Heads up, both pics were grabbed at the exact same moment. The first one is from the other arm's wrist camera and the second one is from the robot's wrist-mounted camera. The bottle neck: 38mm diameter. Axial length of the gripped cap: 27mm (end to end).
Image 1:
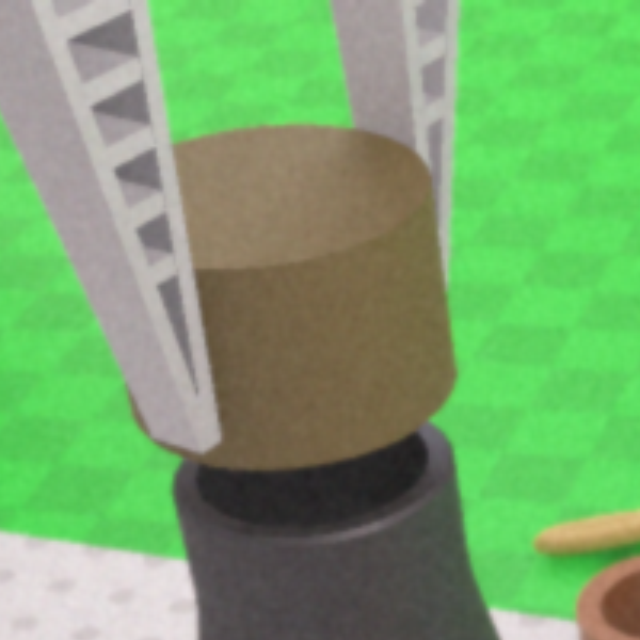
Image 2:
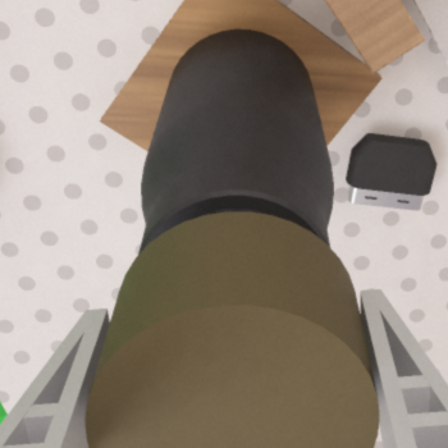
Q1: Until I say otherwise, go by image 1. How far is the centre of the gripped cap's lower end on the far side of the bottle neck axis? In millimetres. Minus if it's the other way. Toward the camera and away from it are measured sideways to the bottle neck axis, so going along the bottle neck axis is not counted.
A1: -0.5
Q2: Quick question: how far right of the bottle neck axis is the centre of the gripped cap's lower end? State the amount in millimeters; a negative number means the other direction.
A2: -0.4
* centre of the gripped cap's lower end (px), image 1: [295, 388]
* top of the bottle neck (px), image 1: [313, 465]
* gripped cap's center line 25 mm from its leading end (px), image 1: [262, 206]
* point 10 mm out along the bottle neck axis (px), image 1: [300, 398]
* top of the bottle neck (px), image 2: [235, 280]
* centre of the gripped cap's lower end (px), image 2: [238, 316]
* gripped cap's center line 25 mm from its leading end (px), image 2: [234, 418]
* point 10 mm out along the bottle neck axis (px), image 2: [234, 311]
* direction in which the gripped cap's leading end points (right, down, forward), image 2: [-0.07, -0.39, 0.92]
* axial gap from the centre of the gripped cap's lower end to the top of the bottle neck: 11.7 mm
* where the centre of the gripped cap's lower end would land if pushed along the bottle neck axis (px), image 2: [239, 280]
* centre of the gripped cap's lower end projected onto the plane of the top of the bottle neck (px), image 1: [310, 467]
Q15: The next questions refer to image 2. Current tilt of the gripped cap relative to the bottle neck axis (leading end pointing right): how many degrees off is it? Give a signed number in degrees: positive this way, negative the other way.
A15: 0
